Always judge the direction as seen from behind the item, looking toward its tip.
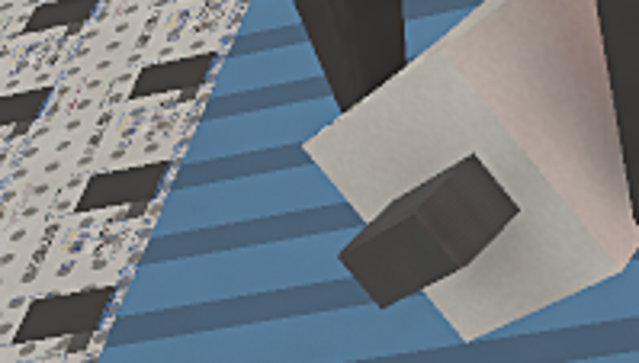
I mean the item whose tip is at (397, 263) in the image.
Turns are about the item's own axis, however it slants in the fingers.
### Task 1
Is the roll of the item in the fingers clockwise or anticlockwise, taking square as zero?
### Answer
clockwise

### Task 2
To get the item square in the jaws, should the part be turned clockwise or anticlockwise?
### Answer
anticlockwise
